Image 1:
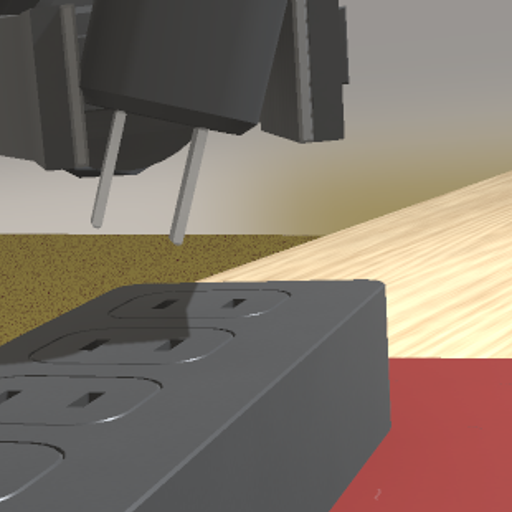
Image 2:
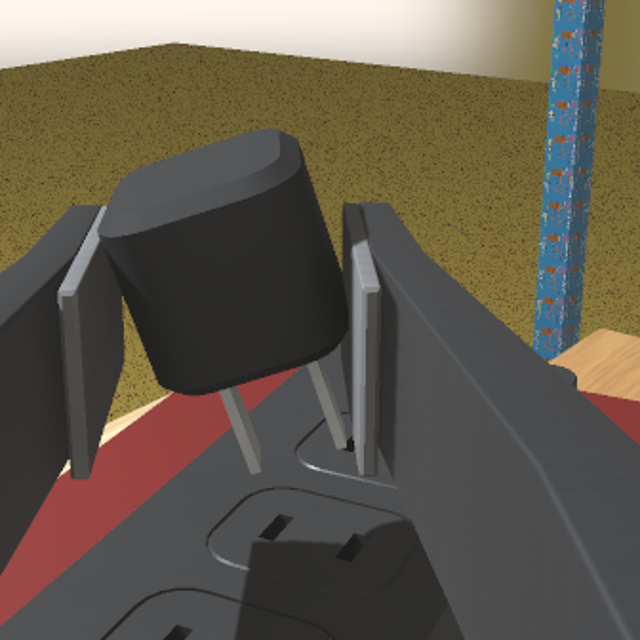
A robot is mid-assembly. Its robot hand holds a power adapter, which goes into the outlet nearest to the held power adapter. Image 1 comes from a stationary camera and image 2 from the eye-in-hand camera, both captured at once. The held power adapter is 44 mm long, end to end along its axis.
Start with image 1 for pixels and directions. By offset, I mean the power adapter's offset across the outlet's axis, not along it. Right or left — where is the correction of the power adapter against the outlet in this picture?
Left

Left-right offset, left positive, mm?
-2.1 mm

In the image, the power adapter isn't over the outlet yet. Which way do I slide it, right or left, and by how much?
Left, 2.1 mm

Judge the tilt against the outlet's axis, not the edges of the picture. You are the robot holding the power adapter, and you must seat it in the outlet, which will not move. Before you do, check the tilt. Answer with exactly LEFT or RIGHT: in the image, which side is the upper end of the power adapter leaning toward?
RIGHT

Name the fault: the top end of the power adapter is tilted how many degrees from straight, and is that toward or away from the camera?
3.0 degrees away from the camera

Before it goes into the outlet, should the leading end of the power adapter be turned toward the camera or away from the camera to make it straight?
away

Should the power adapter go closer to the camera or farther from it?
Closer

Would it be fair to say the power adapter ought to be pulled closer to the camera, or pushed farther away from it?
pulled

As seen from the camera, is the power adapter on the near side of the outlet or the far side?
far
